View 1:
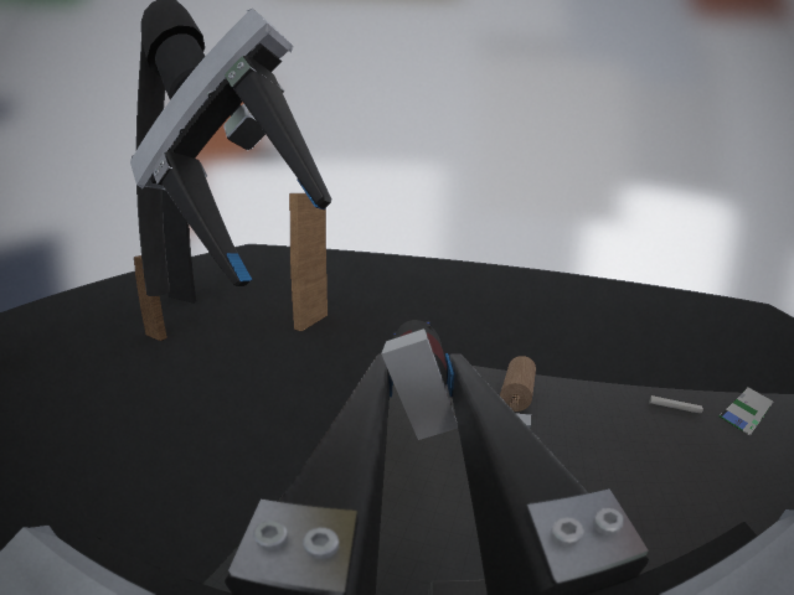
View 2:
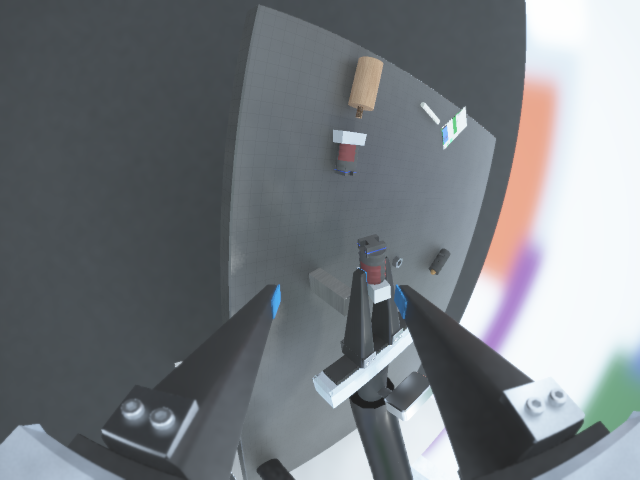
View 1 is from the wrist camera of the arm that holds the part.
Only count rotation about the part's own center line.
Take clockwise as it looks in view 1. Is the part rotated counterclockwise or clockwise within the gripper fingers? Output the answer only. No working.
Counterclockwise

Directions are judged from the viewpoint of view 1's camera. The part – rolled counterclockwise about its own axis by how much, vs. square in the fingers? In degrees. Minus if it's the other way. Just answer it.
20

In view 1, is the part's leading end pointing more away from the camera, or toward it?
Away

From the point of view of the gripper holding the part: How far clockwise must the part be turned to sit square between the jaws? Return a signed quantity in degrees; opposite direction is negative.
20

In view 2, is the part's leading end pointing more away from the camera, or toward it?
Toward

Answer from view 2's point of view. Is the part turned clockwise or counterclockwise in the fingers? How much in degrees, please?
20 deg clockwise
